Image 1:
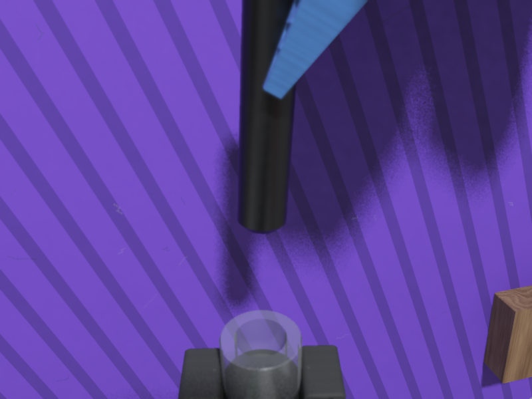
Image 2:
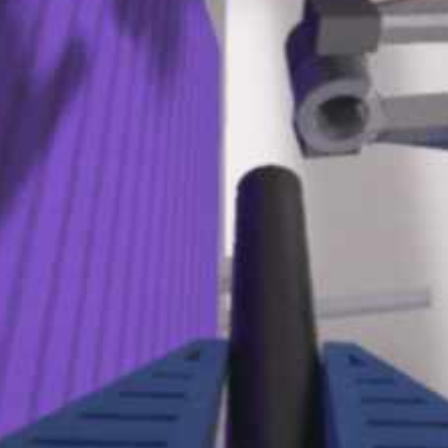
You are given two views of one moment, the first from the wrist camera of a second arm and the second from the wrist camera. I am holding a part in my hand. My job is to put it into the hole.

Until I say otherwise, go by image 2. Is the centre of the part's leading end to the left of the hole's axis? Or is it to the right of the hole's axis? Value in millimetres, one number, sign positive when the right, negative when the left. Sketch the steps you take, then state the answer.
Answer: Tip at [268, 184], hole at [341, 118]
Gap along the axis ≈ 21.7 mm
Pushed straight in, it lands at [262, 115]
Its miss has a component of 76.9 px to the left
Scale that way ≈ 4.45 px/mm
Offset = 76.9 / 4.45 = 17.3 mm
=> -17.3

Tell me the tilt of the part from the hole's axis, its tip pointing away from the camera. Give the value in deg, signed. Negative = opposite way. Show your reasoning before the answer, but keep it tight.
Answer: If it were straight, the part would be seen about 44° from end-on
It's seen about 40° from end-on
Its back end leans 44 - 40 = 4° nearer to the camera, so its tip points further from the camera
=> 4

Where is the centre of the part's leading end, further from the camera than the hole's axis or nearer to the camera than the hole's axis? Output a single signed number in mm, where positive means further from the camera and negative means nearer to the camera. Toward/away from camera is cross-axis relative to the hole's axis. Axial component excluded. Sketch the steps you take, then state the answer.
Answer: Image 2: tip at [268, 184], hole at [341, 118]
Image 1: tip at [261, 225], hole at [260, 336]
Let g be the gap along the axis, d the offset away from image 2's camera, and s the offset to the right in image 2
s ≈ -17.3 mm
In image 2 it looks 8.5 mm out along the axis: 0.63 g + 0.77 d + 0.08 s = 8.5
In image 1 it looks 28.0 mm out along the axis: 0.72 g - 0.15 d - 0.68 s = 28.0
Solving: g = 21.6 mm, d = -4.8 mm
=> -4.8

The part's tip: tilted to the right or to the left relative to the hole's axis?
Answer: right

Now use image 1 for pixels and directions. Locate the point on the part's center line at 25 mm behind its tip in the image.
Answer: [265, 133]

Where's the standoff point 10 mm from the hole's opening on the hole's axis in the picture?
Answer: [259, 305]

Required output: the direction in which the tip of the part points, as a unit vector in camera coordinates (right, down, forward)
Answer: [-0.05, 0.91, 0.42]

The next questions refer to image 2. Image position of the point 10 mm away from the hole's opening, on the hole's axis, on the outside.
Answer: [349, 147]

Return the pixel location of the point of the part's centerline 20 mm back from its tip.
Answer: [271, 265]

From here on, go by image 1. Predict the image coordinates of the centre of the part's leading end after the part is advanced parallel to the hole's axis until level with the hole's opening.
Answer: [262, 290]

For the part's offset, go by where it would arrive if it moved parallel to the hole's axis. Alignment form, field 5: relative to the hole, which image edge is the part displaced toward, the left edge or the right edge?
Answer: Right edge

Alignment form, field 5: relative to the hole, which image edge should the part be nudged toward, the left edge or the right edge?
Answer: Left edge
